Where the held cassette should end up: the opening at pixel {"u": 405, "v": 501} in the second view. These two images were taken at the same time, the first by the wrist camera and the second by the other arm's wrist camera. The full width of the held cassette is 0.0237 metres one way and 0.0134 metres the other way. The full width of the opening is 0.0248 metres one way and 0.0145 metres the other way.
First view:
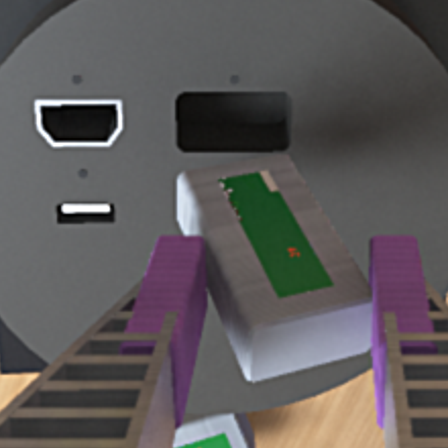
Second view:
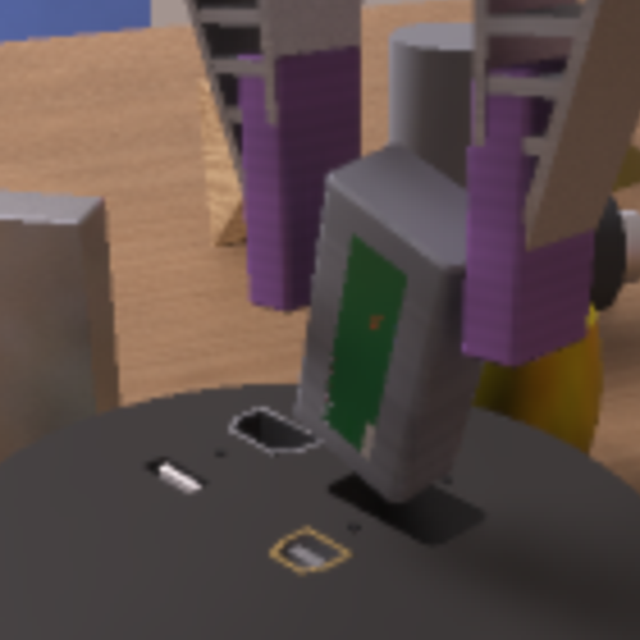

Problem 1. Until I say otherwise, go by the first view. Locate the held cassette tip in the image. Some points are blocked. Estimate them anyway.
(233, 186)

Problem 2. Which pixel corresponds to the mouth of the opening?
(234, 122)

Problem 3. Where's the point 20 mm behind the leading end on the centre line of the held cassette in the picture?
(266, 249)

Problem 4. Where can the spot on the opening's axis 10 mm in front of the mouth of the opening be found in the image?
(235, 143)

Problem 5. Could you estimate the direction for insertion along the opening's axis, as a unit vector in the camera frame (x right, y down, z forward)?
[-0.12, -0.40, 0.91]

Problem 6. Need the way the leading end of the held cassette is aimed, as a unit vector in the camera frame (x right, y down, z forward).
[-0.40, -0.52, 0.76]

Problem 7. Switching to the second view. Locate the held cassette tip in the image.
(372, 442)

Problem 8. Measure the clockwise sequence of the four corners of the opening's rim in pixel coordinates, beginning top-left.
(320, 488), (381, 459), (494, 515), (432, 549)

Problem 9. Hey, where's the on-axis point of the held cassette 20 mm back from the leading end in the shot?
(393, 345)

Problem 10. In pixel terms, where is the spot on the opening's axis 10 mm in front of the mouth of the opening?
(409, 447)

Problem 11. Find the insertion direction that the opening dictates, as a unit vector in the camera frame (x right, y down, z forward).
[0.01, 0.82, 0.57]

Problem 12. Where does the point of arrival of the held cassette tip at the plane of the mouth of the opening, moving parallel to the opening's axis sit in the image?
(368, 518)

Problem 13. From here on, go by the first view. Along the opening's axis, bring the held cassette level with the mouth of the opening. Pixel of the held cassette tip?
(231, 155)

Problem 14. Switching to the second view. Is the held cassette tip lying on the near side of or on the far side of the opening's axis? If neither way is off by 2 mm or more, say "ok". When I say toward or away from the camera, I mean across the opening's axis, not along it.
Near side

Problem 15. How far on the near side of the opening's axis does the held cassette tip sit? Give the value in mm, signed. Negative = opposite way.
6

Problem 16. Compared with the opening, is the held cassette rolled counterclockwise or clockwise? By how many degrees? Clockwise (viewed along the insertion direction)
0°

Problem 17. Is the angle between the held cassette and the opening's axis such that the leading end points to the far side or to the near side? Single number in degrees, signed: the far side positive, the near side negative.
18

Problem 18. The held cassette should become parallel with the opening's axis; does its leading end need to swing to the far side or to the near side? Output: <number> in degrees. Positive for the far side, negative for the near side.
-18

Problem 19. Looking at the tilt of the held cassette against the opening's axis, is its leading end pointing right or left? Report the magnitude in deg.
7° left

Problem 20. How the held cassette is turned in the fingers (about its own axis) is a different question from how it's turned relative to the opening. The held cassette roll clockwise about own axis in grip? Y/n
Yes

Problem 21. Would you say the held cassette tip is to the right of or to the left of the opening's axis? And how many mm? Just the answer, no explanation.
6 mm left

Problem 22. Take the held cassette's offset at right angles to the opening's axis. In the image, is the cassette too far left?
Yes

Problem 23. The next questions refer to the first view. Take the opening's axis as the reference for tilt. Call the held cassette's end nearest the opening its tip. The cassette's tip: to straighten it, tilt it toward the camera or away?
Away, by 10°.

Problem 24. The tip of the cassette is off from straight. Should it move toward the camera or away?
away

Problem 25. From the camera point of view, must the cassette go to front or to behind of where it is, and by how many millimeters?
To front, 8 mm

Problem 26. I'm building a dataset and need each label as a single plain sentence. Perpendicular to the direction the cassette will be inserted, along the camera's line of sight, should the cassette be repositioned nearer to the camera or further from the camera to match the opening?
It should be repositioned nearer to the camera.
